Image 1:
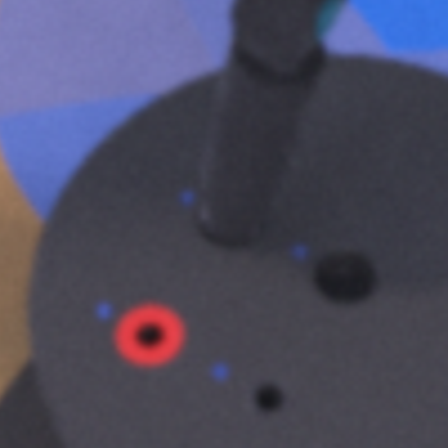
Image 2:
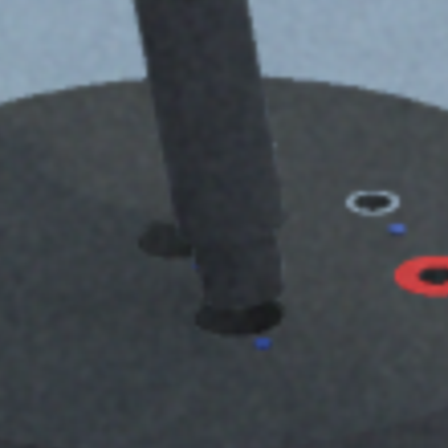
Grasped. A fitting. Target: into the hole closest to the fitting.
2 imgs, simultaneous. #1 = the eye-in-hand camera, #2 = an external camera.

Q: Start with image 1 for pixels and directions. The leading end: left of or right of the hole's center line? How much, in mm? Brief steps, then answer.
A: Leading end at [231, 220], hole at [231, 219]
Gap along the axis ≈ 1.9 mm
Pushed straight in, it lands at [232, 227]
Its miss has a component of 0.5 px right
Scale that way ≈ 6.3 px/mm
Offset = 0.5 / 6.3 = 0.1 mm
Final answer: right, 0.1 mm

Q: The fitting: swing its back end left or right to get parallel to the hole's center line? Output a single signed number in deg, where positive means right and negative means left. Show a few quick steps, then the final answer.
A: Leading end at [231, 220]
30 mm back along its center line: [269, 83]
If it were straight, that would be at [229, 81]
The difference has a component of 40.0 px right
At about 7.79 px/mm, that's 40.0 / 7.79 = 5.1 mm
Its back end leans asin(5.1 / 30) = 10° that way, so its leading end points left
Final answer: -10
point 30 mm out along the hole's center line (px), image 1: [228, 83]
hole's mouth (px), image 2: [238, 313]
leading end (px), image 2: [244, 293]
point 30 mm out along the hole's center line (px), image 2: [227, 67]
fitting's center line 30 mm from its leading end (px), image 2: [198, 39]
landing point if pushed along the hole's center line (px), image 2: [245, 308]

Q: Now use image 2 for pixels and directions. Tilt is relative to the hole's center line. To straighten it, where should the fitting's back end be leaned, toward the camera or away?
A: It should be leaned toward the camera.

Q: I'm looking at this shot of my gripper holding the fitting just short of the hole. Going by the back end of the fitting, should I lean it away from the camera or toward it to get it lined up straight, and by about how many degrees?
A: Toward the camera, 7°
